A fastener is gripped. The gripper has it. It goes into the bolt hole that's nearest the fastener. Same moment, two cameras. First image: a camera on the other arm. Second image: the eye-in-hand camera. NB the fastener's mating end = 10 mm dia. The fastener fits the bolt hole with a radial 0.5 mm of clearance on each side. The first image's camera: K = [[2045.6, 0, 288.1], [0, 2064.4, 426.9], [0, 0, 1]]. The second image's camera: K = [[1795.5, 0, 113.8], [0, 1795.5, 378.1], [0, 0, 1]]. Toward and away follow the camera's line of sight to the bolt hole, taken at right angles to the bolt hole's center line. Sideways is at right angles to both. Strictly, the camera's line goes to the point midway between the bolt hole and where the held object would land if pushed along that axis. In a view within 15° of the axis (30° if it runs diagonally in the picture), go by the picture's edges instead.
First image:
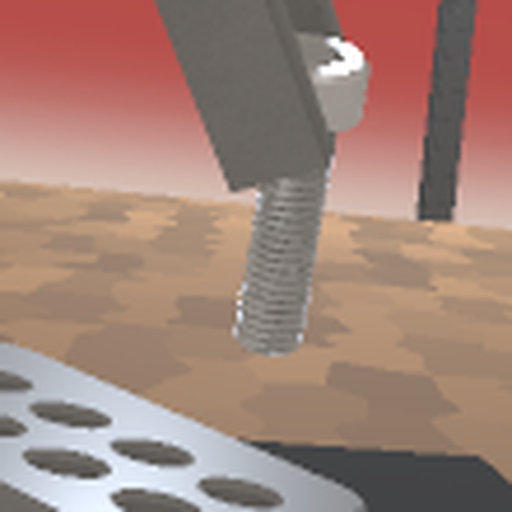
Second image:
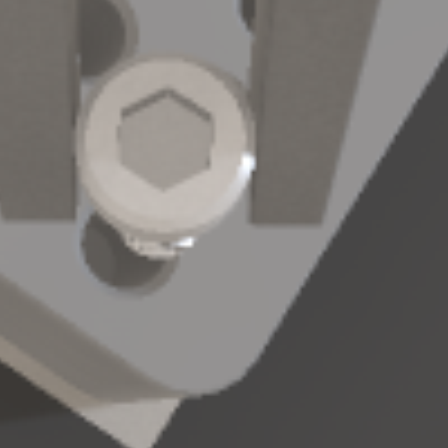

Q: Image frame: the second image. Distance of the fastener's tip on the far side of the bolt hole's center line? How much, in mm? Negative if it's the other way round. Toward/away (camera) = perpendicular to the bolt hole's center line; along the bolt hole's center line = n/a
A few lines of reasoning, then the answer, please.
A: The second image: leading end at (158, 214), bolt hole at (127, 243)
The first image: leading end at (267, 340), bolt hole at (240, 492)
Let g be the gap along the axis, d the offset away from the second image's camera, and s the offset downward in the second image
s ≈ -1.7 mm
In the second image it looks 4.3 mm out along the axis: 0.3 g + 0.95 d + 0.01 s = 4.3
In the first image it looks 22.3 mm out along the axis: 0.96 g + 0.27 d + 0.09 s = 22.3
Solving: g = 24.3 mm, d = -3.1 mm
Answer: -3.1
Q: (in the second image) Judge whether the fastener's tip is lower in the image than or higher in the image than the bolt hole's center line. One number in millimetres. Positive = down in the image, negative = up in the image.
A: -1.7
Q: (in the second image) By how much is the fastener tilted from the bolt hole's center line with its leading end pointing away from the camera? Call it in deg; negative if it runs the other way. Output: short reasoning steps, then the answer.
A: Leading end at (158, 214)
30 mm back along its center line: (162, 167)
If it were straight, that would be at (254, 173)
The difference has a component of 78.4 px toward the camera
At about 10.17 px/mm, that's 78.4 / 10.17 = 7.7 mm
Its tail end leans asin(7.7 / 30) = 15° that way, so its leading end points away from the camera
Answer: 15
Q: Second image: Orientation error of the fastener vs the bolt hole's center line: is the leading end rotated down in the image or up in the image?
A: Down
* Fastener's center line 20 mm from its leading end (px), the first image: (287, 216)
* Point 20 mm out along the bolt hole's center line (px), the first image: (266, 364)
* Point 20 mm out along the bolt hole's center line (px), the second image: (178, 223)
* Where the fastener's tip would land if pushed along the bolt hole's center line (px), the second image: (99, 239)
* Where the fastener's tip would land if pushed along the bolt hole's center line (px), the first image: (235, 498)
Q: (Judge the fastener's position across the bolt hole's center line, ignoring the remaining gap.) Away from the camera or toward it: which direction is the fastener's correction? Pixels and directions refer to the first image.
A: Away from the camera.
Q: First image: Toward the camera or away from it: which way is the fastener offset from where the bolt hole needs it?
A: Toward
